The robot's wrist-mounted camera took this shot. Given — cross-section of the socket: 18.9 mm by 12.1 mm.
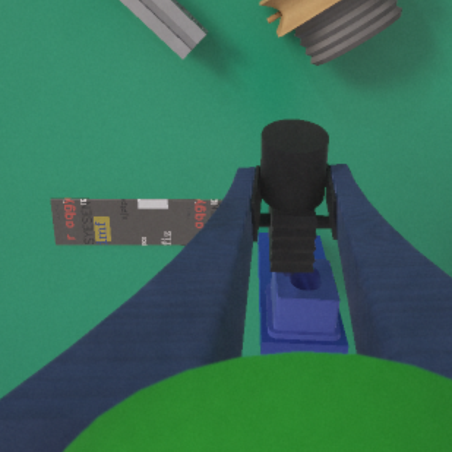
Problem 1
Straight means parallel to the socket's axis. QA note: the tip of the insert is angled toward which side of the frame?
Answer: Right
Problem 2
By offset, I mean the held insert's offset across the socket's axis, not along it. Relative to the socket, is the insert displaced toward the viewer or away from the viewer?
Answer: Toward the viewer
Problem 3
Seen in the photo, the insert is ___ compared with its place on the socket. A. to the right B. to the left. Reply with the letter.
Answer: B
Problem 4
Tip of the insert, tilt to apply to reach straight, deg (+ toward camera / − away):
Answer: 7.9°
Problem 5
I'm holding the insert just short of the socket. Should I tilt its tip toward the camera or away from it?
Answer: Toward the camera.
